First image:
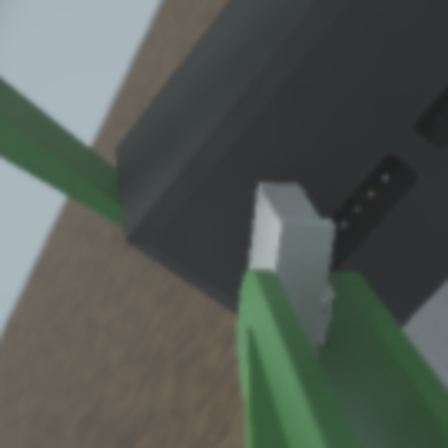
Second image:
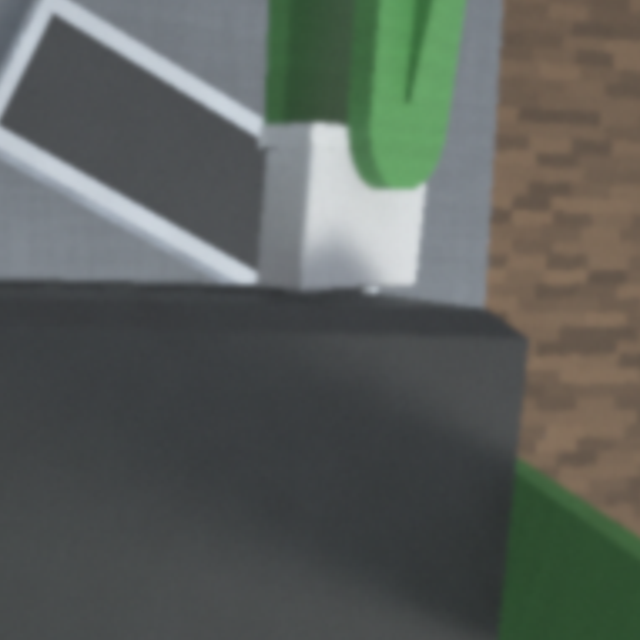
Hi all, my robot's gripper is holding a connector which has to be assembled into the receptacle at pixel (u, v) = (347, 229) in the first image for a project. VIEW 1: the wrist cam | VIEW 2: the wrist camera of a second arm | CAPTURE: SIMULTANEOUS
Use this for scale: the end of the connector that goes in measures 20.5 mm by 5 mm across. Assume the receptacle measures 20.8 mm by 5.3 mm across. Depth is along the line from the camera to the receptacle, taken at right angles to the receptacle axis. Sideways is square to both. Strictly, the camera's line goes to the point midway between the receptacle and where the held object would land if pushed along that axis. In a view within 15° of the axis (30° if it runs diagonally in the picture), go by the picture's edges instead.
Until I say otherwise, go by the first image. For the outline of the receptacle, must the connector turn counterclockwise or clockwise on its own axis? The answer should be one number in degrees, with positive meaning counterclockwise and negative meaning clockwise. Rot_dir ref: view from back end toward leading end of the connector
-33.7
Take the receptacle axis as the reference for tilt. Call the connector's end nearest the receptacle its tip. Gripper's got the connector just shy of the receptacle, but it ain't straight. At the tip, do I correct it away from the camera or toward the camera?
Toward
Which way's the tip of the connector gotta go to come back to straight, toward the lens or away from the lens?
Toward
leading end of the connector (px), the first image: (269, 261)
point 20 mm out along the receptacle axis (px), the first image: (404, 307)
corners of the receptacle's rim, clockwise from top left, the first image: (389, 151), (422, 176), (308, 301), (276, 280)
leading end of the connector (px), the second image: (338, 286)
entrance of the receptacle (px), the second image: (234, 290)
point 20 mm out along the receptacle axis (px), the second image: (246, 101)
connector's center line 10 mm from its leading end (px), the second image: (348, 186)
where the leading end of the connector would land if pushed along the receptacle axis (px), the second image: (337, 295)
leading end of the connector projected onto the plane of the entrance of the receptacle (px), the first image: (268, 258)
